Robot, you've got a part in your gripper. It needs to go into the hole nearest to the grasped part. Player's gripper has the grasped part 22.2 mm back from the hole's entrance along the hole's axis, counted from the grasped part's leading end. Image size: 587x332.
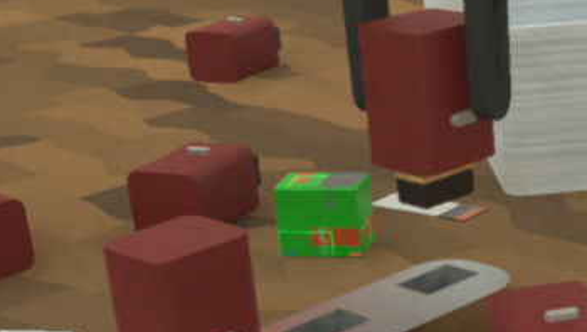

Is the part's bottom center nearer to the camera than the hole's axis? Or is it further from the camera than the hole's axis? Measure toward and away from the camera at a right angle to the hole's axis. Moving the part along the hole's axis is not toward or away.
nearer

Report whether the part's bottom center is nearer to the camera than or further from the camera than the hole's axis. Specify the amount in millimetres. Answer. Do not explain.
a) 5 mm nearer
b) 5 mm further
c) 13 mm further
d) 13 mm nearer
a

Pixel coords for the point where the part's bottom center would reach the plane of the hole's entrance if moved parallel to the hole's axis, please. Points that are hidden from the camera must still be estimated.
(443, 285)

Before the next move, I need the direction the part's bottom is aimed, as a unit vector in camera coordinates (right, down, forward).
[0.04, 0.91, 0.42]

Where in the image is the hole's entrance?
(438, 279)

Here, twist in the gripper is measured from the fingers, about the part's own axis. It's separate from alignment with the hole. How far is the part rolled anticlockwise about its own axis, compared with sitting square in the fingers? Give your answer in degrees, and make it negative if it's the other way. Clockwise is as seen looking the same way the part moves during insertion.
-19

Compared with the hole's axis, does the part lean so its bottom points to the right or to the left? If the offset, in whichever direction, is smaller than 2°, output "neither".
neither

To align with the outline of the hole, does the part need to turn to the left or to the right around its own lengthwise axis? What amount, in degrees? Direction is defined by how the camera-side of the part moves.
1° right

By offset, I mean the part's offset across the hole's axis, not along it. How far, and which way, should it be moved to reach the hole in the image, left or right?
1 mm left

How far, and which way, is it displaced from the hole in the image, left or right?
1 mm right

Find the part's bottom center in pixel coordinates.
(436, 198)
